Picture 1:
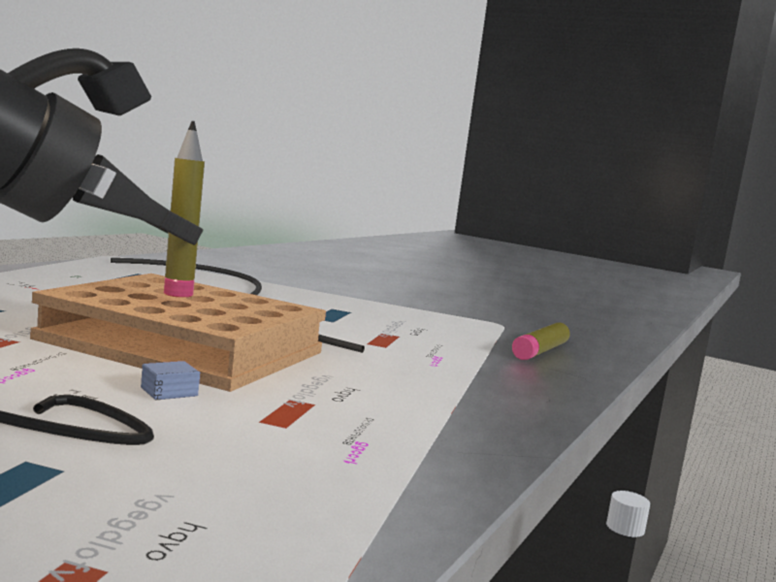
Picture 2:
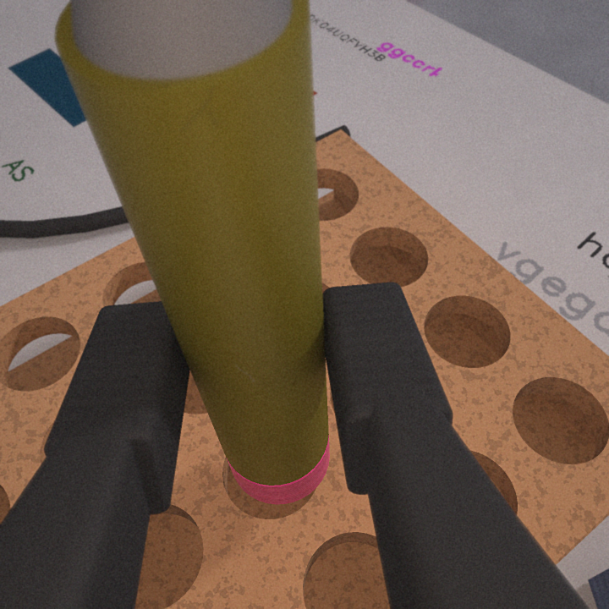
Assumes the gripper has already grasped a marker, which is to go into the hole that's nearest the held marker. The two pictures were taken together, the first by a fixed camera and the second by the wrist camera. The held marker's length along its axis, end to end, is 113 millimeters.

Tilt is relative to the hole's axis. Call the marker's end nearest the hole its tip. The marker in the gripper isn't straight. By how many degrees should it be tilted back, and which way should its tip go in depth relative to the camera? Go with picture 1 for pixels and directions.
2°, tip away from the camera

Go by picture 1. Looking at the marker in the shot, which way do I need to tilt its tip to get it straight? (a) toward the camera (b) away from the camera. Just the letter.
b

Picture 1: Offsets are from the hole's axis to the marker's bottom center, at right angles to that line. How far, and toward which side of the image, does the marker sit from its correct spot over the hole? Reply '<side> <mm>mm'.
right 0.9mm

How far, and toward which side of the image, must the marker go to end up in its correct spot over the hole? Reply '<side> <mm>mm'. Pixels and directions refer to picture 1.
left 0.9mm

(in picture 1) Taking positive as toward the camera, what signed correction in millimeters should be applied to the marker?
-2.0 mm

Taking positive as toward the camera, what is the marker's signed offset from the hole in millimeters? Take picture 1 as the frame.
+2.0 mm

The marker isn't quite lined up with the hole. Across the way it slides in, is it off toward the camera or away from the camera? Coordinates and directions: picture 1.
toward
